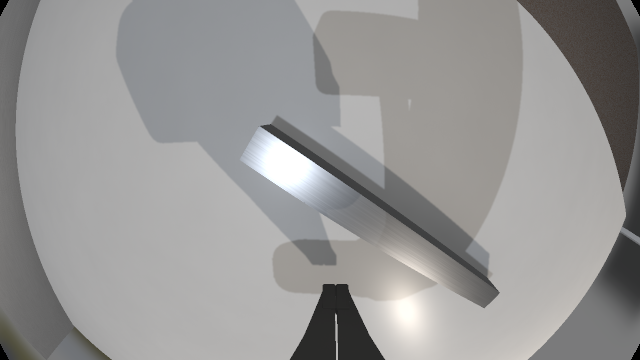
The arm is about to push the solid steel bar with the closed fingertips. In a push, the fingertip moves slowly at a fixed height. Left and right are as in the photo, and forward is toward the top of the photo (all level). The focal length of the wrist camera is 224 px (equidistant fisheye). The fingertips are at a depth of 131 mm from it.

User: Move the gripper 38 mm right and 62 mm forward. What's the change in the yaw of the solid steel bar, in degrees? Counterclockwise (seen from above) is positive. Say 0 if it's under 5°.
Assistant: -19
